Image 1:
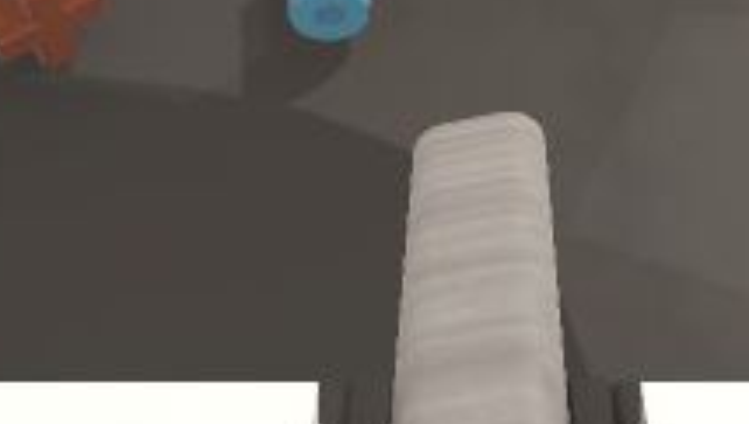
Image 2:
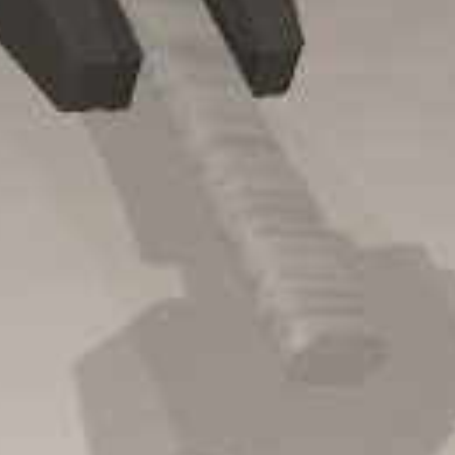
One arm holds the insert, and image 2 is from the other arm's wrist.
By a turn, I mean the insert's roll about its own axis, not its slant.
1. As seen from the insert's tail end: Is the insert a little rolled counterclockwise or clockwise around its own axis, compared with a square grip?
Counterclockwise

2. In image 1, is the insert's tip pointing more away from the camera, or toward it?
Away
